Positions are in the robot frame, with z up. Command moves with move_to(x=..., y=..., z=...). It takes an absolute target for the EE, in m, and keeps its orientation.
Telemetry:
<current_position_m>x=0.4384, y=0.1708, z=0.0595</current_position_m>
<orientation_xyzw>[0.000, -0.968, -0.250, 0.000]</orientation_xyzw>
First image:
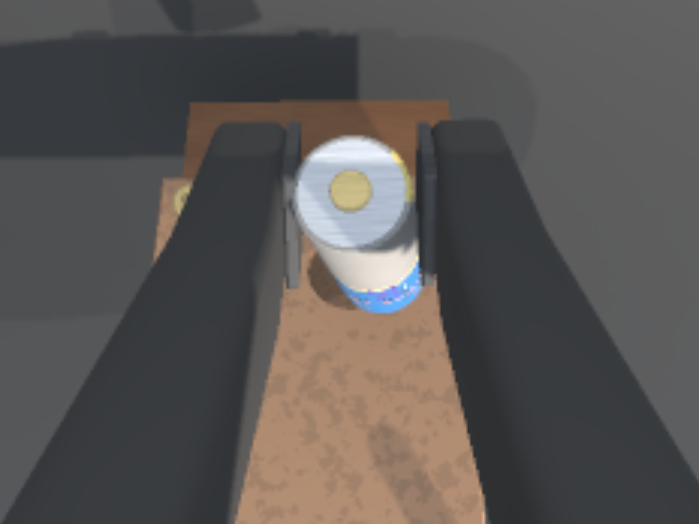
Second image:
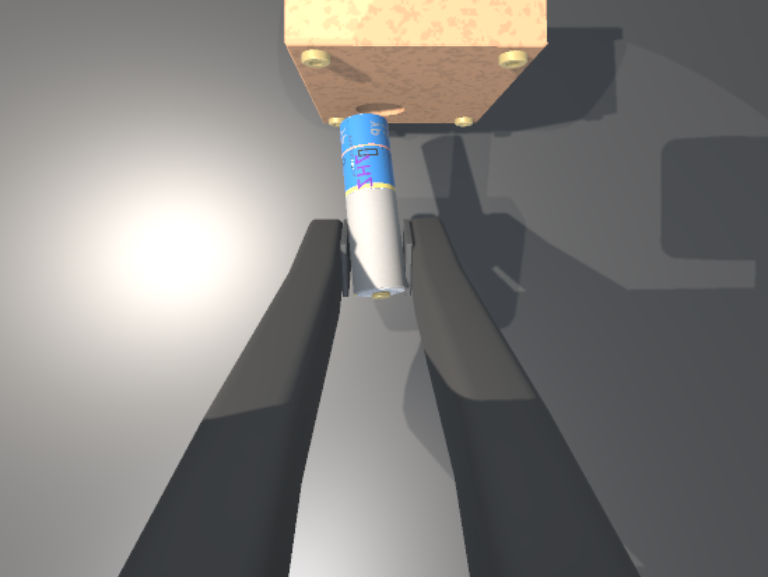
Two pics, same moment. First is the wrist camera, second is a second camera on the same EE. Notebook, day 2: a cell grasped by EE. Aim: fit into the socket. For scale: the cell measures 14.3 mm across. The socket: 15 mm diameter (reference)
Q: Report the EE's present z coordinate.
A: 0.0595
